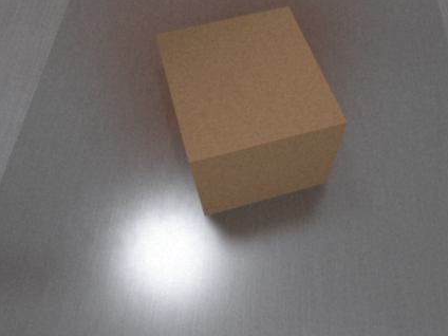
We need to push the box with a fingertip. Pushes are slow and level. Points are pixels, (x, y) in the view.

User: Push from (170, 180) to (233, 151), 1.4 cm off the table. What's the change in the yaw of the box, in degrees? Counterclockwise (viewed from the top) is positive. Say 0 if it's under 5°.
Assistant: 7
